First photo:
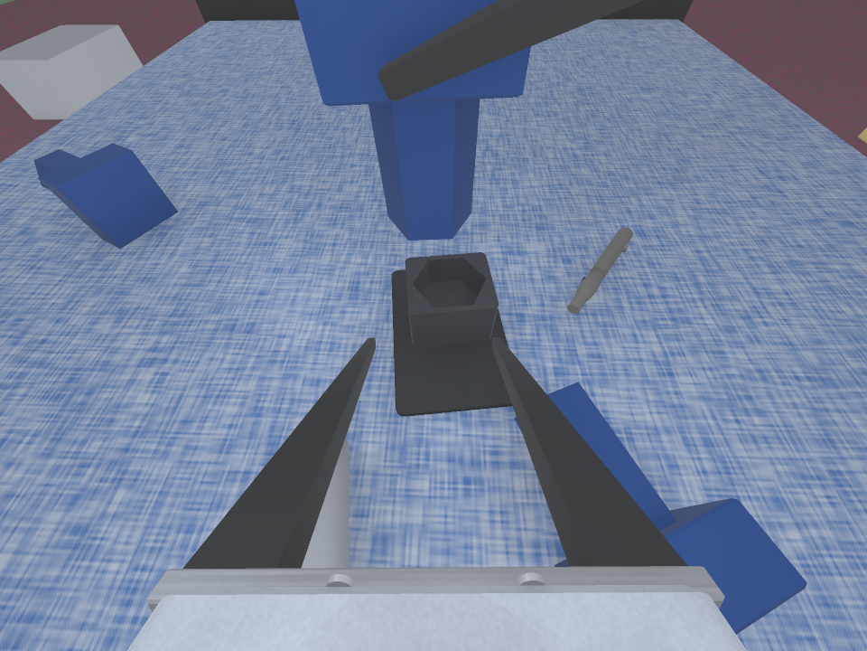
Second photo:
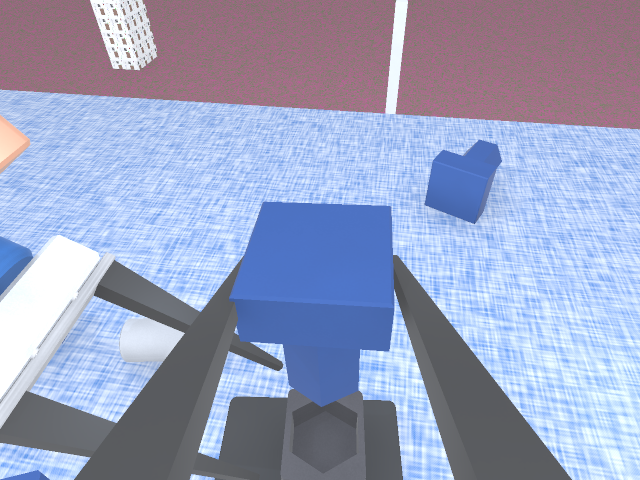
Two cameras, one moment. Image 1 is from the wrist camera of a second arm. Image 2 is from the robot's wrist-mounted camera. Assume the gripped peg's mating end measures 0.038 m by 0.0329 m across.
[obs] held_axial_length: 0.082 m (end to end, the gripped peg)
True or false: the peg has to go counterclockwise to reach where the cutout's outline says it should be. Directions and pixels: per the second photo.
True.
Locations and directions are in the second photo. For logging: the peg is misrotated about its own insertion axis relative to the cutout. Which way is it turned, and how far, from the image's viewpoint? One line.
clockwise 4.0 degrees
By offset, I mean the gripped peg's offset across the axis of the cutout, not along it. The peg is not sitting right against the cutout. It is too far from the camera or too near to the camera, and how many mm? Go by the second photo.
Too far from the camera, by 10.4 mm.
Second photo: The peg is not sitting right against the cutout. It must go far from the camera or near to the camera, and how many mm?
Near to the camera, by 10.4 mm.
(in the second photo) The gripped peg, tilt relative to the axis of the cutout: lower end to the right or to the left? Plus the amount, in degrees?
right, 1.3°
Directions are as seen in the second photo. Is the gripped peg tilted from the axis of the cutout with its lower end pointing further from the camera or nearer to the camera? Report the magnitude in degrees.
nearer, 1.4°
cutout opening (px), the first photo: (449, 281)
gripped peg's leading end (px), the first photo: (429, 214)
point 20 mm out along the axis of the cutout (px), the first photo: (450, 254)
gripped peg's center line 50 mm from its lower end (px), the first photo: (423, 88)
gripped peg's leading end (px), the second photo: (325, 370)
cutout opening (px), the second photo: (324, 431)
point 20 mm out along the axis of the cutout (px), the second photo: (324, 414)
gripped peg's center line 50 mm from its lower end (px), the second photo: (321, 303)
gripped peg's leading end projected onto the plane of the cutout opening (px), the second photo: (325, 412)
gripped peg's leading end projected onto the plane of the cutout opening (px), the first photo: (431, 282)
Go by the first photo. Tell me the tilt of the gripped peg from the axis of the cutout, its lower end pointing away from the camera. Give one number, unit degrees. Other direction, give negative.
1.5
